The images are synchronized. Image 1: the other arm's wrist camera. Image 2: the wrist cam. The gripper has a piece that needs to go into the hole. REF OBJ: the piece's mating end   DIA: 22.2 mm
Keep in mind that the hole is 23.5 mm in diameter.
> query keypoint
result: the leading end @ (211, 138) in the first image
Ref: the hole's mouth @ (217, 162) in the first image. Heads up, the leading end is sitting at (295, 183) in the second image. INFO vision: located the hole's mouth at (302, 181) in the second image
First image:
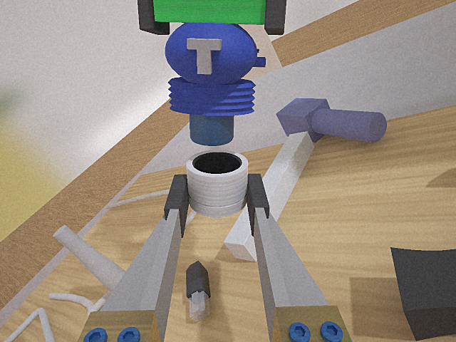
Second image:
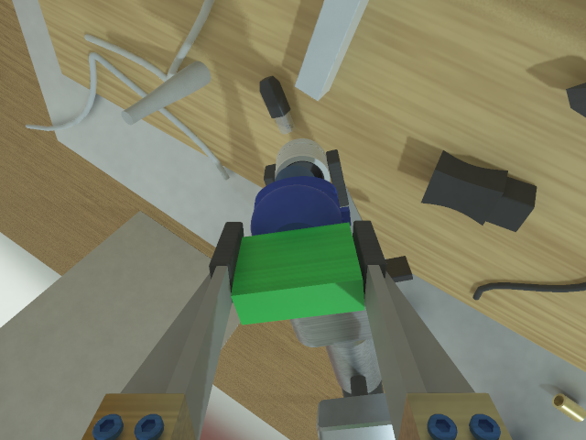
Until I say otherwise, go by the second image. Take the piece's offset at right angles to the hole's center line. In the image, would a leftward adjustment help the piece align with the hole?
No
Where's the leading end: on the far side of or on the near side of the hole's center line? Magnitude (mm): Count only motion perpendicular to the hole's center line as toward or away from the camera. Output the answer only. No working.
near side, 5 mm
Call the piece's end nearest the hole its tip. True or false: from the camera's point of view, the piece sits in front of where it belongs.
True
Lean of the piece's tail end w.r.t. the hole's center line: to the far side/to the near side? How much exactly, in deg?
near side, 1 degree
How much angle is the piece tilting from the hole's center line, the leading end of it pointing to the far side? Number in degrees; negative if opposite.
1
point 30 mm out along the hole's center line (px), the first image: (216, 103)
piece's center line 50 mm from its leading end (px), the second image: (297, 240)
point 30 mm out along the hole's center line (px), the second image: (303, 211)
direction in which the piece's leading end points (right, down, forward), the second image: [-0.02, -0.57, 0.82]
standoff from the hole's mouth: 11 mm
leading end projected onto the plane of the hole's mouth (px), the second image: (295, 173)
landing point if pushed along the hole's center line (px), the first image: (212, 157)
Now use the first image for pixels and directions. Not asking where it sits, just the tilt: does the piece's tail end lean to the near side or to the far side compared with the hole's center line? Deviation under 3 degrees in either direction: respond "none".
none
